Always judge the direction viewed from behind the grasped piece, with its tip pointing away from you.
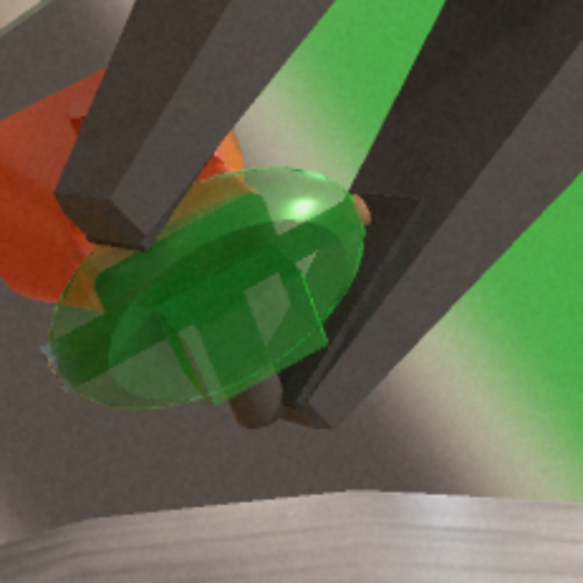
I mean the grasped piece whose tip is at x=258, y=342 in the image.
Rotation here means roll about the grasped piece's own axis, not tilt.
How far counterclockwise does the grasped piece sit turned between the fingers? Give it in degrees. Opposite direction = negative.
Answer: 18
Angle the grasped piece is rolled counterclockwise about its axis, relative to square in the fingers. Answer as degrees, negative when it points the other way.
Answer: 18
